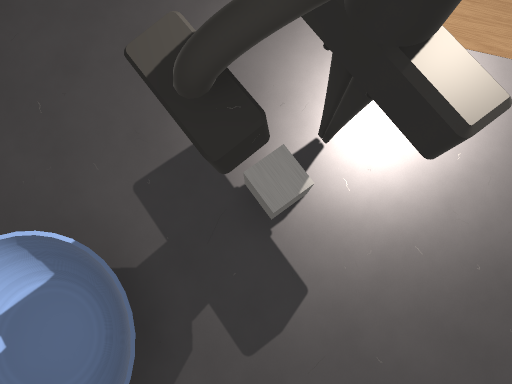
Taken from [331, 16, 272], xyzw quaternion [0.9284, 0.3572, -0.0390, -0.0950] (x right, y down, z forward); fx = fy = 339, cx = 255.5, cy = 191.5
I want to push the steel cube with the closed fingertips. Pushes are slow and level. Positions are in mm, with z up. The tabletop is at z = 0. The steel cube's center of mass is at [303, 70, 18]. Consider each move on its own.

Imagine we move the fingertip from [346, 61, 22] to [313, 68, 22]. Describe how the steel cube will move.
It slides along with almost no turn.

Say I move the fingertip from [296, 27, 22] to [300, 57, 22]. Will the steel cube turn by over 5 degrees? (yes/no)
no

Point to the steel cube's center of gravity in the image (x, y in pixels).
[277, 183]

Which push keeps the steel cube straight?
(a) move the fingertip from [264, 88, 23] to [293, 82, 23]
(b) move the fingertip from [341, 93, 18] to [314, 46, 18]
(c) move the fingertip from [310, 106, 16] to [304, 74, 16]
(c)

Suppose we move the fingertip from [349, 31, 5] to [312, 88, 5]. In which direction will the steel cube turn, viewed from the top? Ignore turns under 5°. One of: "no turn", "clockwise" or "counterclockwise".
counterclockwise

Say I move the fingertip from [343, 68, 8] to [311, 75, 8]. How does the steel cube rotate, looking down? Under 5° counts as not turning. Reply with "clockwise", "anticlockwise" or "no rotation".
anticlockwise

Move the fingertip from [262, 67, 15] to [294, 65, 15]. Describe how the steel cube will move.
It slides, and turns counterclockwise by about 15° (seen from above).

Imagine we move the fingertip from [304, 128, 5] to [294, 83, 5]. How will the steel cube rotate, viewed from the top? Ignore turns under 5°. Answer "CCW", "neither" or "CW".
CCW
